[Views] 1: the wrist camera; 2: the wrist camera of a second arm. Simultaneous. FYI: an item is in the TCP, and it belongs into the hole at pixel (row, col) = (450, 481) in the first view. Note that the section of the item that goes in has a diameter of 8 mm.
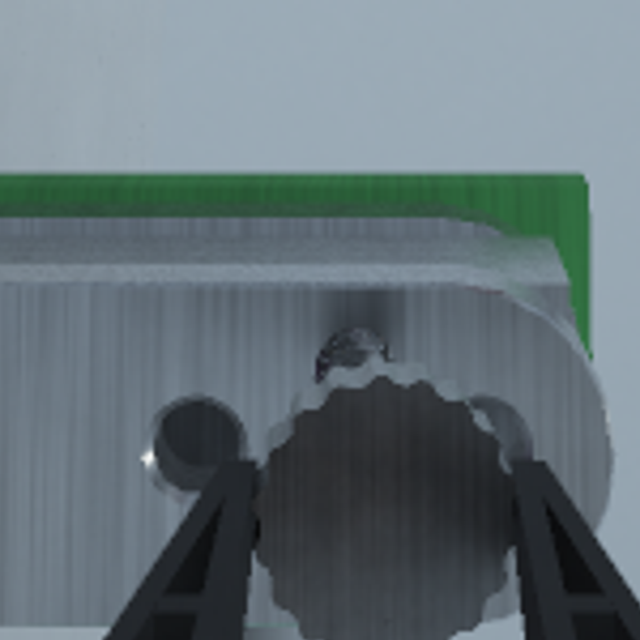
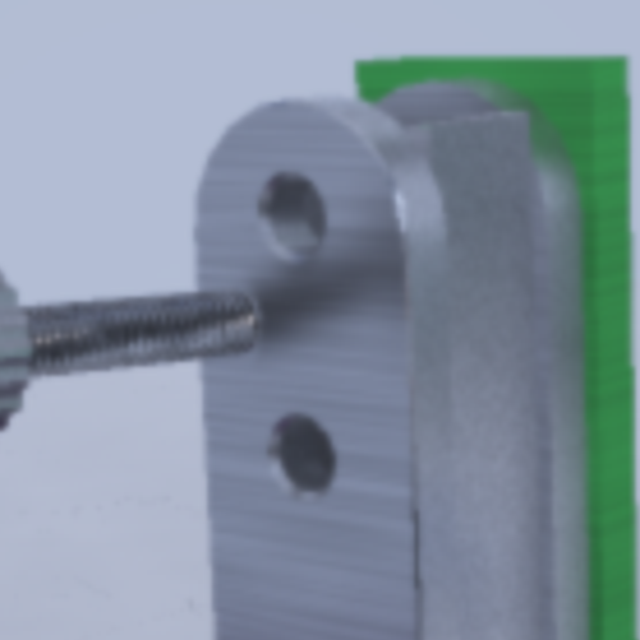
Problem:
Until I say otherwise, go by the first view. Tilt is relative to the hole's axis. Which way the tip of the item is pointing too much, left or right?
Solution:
It points too much to the left.
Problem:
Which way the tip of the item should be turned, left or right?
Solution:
It should be turned to the right.
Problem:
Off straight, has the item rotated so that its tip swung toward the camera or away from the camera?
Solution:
Away from the camera
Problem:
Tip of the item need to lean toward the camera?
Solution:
Yes
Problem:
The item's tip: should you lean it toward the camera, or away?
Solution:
toward
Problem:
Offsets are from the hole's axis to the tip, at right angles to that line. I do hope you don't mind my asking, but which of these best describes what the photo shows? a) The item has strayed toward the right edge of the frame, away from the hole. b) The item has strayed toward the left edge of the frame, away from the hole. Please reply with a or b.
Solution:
b
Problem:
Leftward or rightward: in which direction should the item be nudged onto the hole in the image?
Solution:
Rightward
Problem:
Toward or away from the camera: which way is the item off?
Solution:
Toward the camera
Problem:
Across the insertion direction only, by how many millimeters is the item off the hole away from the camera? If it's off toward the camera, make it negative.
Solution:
-9 mm
